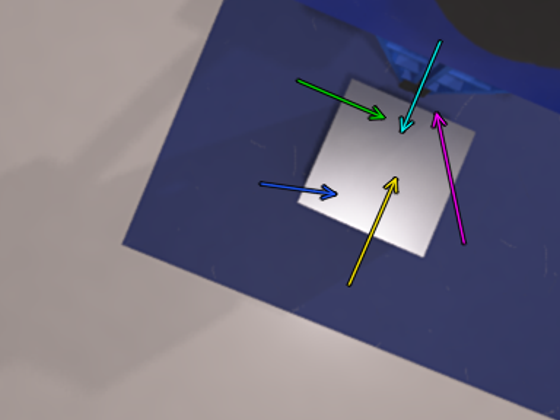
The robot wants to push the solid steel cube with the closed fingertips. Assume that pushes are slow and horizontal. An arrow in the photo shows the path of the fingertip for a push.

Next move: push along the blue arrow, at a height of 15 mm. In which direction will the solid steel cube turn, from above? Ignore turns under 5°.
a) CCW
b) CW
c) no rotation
a
